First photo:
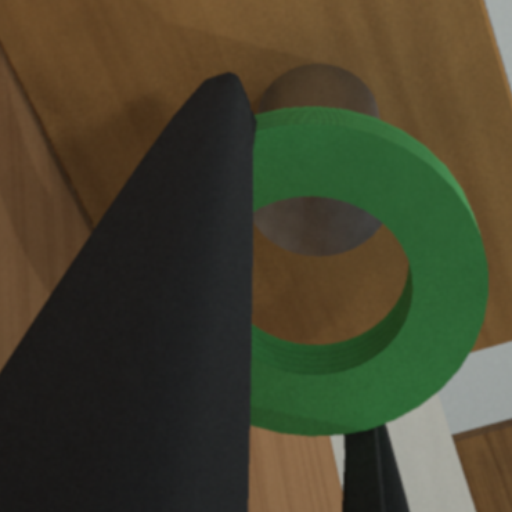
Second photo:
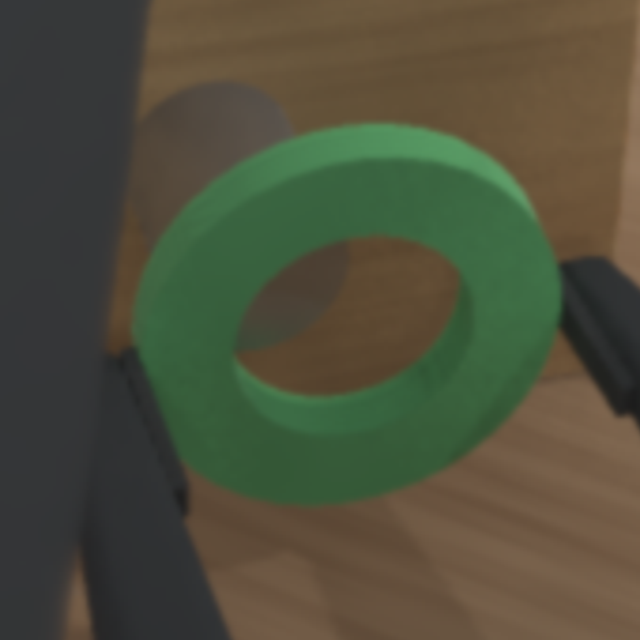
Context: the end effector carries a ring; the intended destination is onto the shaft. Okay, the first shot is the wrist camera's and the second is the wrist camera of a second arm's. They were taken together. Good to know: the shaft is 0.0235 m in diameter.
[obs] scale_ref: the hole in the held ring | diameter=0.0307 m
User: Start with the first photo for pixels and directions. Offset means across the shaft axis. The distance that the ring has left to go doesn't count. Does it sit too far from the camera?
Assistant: Yes.
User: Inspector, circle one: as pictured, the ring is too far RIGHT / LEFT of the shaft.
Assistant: Left
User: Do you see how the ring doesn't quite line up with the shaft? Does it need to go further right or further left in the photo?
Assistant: It needs to go further right.
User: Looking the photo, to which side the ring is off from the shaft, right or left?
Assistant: Left
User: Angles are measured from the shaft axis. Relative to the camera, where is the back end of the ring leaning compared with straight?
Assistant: Toward the camera
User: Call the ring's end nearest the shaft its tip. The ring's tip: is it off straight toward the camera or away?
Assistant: Away, by 4°.
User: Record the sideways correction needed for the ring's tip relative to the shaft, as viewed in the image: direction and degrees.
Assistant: Left, 2°
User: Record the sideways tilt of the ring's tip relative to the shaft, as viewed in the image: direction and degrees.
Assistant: Right, 2°
